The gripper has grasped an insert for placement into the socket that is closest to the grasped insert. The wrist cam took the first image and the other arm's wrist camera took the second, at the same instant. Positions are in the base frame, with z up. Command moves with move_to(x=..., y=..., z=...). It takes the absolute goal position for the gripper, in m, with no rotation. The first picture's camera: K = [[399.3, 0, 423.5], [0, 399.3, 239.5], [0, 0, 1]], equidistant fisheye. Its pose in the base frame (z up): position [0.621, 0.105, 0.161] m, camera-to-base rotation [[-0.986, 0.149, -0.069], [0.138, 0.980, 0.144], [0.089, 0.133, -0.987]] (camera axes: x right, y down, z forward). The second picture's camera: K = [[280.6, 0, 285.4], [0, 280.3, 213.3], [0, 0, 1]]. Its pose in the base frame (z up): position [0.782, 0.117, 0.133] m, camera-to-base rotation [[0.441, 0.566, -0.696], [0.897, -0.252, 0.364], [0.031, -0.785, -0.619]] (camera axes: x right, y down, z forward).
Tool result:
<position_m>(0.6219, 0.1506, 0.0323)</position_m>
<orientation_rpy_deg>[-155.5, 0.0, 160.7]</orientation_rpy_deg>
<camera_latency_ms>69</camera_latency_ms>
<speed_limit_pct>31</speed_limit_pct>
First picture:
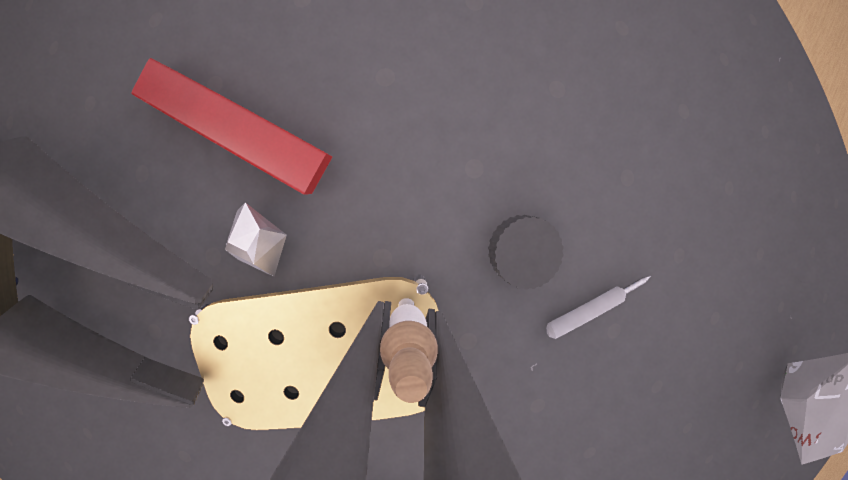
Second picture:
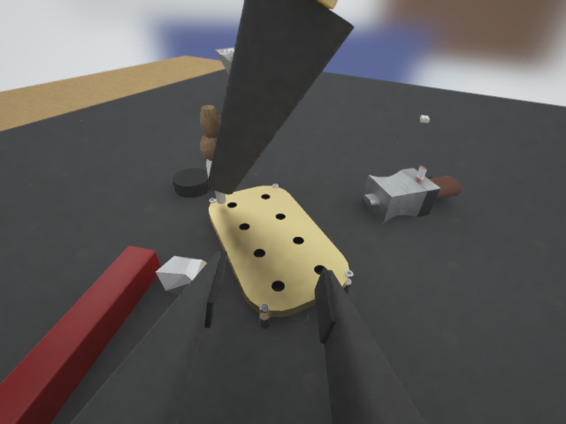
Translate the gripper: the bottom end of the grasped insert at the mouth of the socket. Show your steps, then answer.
Now at (0.6219, 0.1506, 0.0323)
Move by (0.0027, 0.0066, -0.0033)
x: 0.6219 + 0.0027 = 0.6246
y: 0.1506 + 0.0066 = 0.1572
z: 0.0323 - 0.0033 = 0.0290
So: move_to(x=0.6246, y=0.1572, z=0.0290)
